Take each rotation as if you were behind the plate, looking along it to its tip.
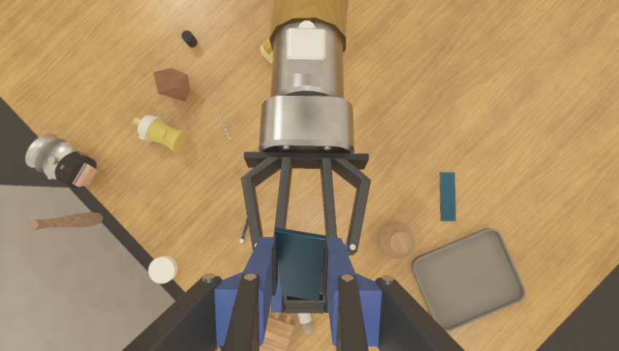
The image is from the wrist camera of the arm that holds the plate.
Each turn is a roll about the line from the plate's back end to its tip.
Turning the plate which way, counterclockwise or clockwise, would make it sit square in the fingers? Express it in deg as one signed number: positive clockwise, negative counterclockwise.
-10

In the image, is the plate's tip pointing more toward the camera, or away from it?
away

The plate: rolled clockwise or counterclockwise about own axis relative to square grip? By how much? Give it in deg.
10° clockwise
